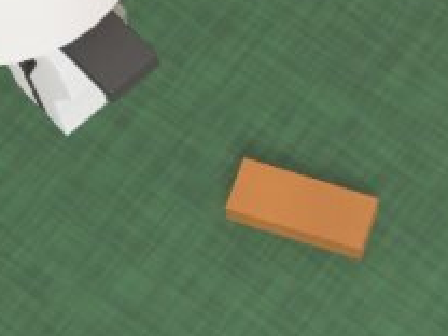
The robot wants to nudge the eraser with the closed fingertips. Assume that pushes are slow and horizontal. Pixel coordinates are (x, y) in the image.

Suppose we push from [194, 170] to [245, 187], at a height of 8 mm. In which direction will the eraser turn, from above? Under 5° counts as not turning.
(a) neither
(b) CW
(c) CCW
a
